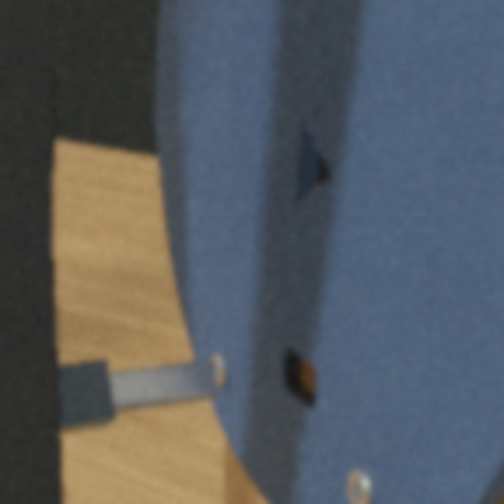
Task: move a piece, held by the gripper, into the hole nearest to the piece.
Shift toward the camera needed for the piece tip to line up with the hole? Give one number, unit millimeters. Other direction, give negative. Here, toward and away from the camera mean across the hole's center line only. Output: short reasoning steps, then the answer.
Leading end at (210, 380), hole at (299, 378)
Gap along the axis ≈ 8.9 mm
Pushed straight in, it lands at (285, 368)
Its miss has a component of 12.5 px away from the camera
Scale that way ≈ 4.12 px/mm
Offset = 12.5 / 4.12 = 3.0 mm
=> +3.0
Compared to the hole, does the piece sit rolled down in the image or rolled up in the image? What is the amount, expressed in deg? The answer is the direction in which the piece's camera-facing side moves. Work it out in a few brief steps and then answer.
Across its leading end, its midline runs from (207, 360) to (213, 399)
Matched to the hole, that would run from (209, 362) to (211, 398)
So it's rolled about 28° up in the image
=> 28 degrees up
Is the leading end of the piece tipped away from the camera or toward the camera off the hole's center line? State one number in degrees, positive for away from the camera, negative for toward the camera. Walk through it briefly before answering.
If it were straight, the piece would be seen about 68° from end-on
It's seen about 80° from end-on
Its tail end leans 80 - 68 = 12° away from the camera, so its leading end points toward the camera
=> -12
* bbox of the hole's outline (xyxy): [283, 348, 317, 408]
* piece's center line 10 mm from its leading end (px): (115, 393)
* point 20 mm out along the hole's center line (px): (119, 407)
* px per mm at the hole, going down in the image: 9.5
